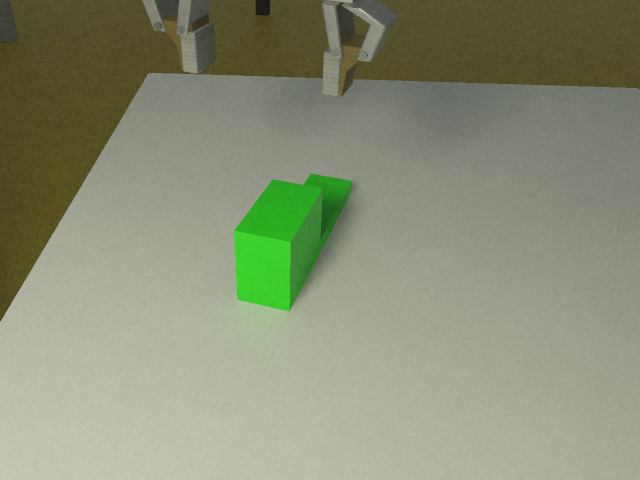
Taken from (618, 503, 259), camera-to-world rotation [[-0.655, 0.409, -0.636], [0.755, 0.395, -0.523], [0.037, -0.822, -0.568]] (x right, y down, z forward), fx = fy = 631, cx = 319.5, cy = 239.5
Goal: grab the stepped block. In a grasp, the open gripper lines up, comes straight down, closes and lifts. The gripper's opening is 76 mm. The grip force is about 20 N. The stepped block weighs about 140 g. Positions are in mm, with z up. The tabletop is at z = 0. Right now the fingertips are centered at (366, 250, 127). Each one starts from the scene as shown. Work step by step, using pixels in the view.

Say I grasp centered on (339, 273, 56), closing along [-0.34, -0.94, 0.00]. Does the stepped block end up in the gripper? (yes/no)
Open fingertips: (295, 156) and (353, 208)
Their height above the table: 56 mm
Way in: clear.
Between the pads: nothing. They close 4 mm short of it.
Answer: no

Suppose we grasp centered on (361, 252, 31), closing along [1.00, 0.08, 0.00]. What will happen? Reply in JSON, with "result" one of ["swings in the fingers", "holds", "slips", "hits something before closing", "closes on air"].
Open fingertips: (235, 240) and (308, 193)
Their height above the table: 31 mm
Way in: a finger hits the stepped block at (239, 224).
Answer: {"result": "hits something before closing"}

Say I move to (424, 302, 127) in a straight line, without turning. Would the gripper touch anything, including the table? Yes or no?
Path of the gripper's tip: (266, 76) to (258, 134)
Height above the table: 127 mm to 127 mm
Nothing is in the way.
Answer: No
